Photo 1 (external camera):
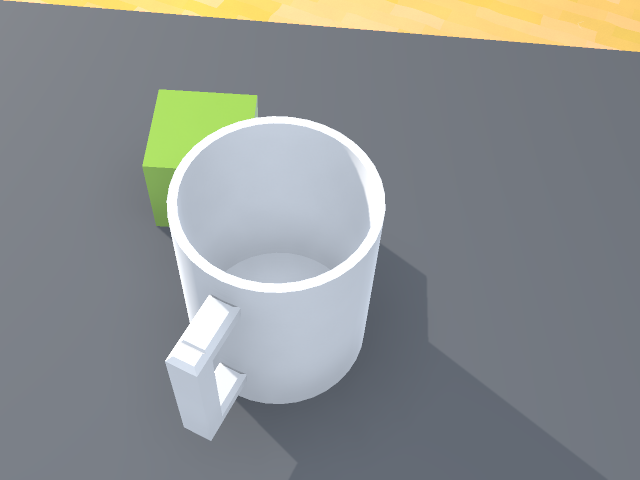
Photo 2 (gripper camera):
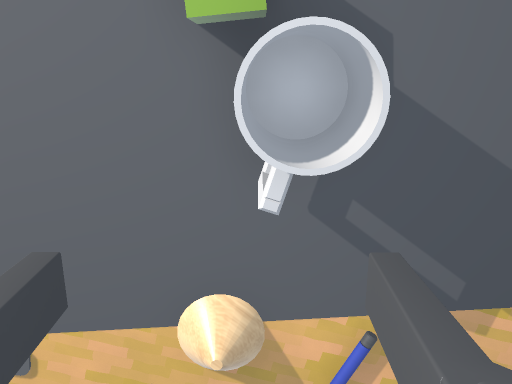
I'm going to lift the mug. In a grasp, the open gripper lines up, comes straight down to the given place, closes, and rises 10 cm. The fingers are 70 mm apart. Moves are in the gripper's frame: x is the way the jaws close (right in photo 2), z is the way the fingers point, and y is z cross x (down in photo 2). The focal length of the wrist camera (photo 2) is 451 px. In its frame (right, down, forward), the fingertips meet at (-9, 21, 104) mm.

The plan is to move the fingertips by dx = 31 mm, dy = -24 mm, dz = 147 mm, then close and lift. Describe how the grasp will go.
A finger hits the mug on the way in.

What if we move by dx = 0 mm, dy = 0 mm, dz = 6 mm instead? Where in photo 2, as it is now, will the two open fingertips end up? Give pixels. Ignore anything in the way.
(75, 268) and (361, 269)

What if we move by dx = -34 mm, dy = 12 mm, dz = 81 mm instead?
(67, 215) and (236, 215)

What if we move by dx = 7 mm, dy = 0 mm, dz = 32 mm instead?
(130, 231) and (364, 231)

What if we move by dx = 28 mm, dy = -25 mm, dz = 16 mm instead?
(192, 161) and (472, 161)

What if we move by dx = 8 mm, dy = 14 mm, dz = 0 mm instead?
(105, 334) and (396, 335)
